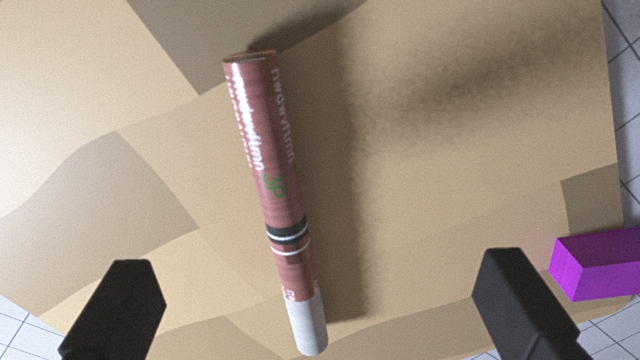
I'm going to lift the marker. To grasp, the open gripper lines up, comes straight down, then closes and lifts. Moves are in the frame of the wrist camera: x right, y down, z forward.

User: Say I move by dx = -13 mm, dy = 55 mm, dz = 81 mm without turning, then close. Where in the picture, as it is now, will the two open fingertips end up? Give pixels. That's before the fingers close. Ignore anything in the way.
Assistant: [206, 343] and [383, 337]

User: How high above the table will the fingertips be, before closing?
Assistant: 5 mm

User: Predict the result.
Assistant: It's held firmly, and lifts cleanly.
